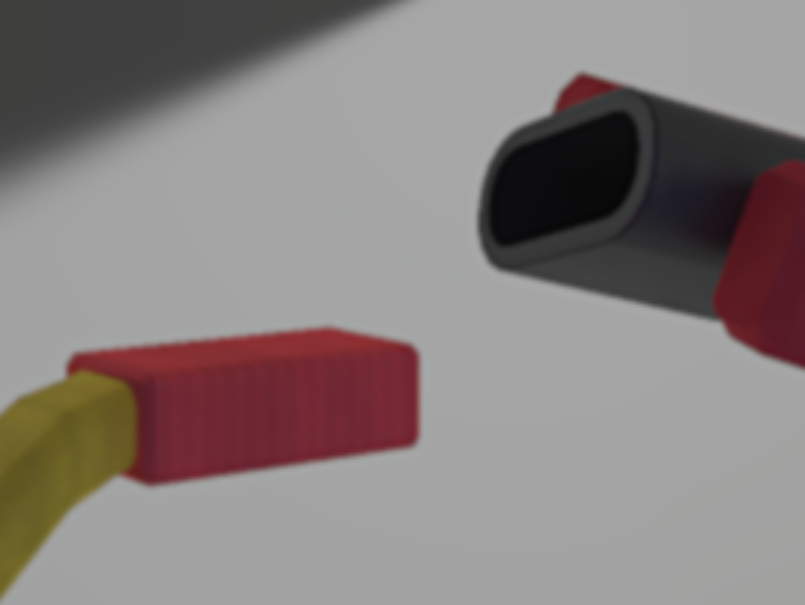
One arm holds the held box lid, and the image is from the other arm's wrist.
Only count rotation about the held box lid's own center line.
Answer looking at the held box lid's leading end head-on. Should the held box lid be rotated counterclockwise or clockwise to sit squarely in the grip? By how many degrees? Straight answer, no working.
Clockwise, 26.1°
